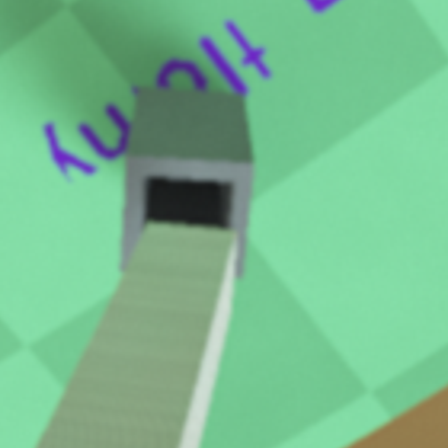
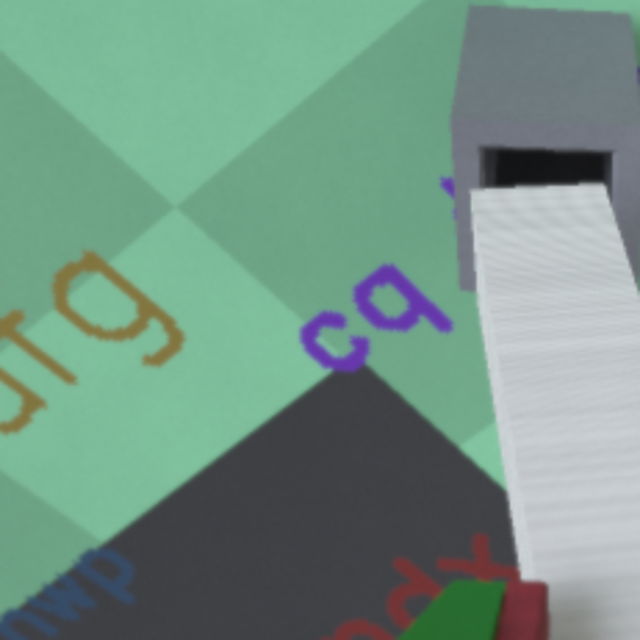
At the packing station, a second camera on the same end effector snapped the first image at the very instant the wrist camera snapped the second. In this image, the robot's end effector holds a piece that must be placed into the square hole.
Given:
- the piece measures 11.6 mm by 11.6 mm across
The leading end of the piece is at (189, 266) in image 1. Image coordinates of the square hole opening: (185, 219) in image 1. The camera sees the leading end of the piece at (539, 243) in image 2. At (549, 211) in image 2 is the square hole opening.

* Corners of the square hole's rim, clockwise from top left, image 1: (144, 176), (232, 181), (225, 260), (139, 255)
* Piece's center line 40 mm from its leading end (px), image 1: (134, 423)
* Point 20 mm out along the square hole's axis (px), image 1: (183, 285)
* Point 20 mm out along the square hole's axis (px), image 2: (547, 313)
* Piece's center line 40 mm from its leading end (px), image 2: (607, 536)
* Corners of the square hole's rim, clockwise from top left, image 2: (483, 149), (613, 154), (610, 268), (487, 266)
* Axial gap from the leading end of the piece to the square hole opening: 10.8 mm
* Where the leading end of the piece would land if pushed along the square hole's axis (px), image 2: (540, 191)
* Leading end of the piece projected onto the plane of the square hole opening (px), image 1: (190, 232)

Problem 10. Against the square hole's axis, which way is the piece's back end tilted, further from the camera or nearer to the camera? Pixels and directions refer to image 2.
Further

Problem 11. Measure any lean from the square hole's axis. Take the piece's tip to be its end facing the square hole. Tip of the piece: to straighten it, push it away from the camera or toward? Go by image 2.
Away

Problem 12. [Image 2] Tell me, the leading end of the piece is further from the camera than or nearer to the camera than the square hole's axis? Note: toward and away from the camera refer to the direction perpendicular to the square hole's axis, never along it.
Nearer

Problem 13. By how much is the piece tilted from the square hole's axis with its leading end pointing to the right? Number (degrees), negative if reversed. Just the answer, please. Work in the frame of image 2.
-7

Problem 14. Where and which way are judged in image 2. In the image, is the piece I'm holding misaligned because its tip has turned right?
No

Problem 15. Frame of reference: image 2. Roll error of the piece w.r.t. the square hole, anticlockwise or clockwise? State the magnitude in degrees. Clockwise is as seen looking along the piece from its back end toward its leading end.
Anticlockwise, 1°

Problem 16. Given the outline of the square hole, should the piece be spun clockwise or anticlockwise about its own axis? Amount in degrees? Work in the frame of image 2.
Clockwise, 1°

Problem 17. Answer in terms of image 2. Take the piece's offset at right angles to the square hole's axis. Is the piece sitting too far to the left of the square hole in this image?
Yes

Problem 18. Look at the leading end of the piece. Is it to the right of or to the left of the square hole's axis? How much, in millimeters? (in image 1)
Right, 0.7 mm

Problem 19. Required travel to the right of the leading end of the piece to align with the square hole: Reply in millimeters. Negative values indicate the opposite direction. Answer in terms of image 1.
-0.7
